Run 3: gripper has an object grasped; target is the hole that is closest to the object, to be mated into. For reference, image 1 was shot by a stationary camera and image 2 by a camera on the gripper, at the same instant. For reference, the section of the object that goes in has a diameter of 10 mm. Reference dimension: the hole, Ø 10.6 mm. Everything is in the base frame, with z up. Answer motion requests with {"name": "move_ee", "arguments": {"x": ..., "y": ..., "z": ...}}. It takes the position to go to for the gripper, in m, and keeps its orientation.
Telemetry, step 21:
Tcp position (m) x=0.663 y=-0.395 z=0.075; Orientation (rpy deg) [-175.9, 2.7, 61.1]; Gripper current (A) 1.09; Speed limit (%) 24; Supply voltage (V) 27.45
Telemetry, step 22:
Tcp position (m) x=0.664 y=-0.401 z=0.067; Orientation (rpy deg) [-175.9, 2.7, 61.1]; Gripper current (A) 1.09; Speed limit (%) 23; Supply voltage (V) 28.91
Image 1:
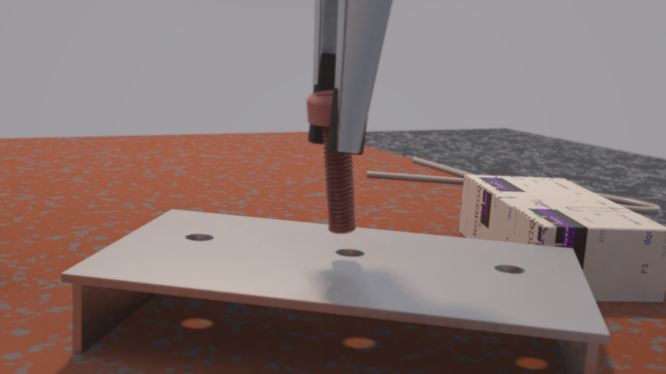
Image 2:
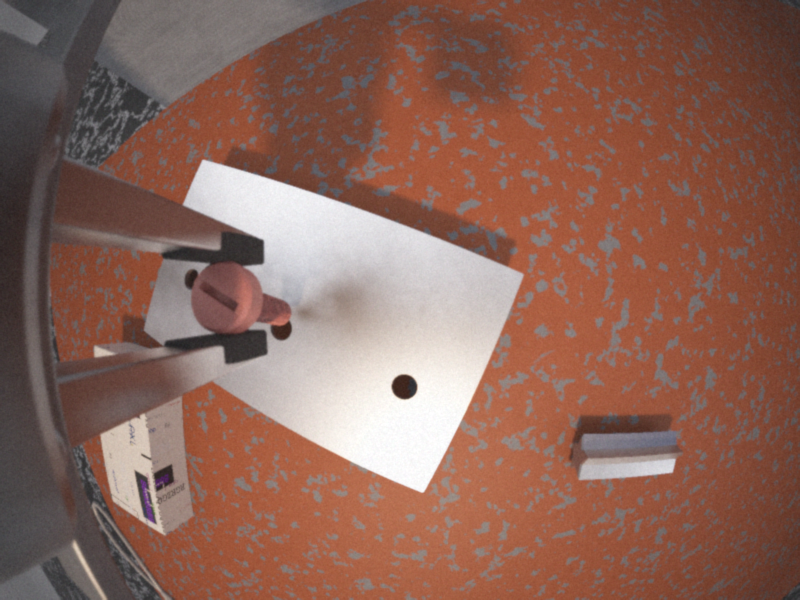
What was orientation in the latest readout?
[-175.9, 2.7, 61.1]
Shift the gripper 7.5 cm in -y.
{"name": "move_ee", "arguments": {"x": 0.664, "y": -0.476, "z": 0.067}}
